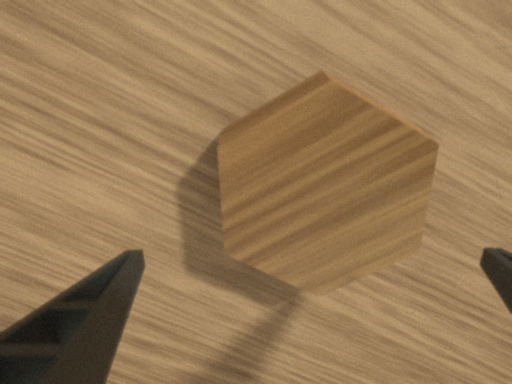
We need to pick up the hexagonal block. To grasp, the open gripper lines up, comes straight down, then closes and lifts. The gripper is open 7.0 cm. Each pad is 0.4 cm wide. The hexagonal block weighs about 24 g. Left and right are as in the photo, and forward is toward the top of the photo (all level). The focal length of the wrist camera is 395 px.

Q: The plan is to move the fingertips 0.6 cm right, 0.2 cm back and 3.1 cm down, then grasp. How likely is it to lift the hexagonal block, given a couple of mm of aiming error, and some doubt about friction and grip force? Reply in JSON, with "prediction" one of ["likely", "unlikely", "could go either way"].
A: {"prediction": "likely"}
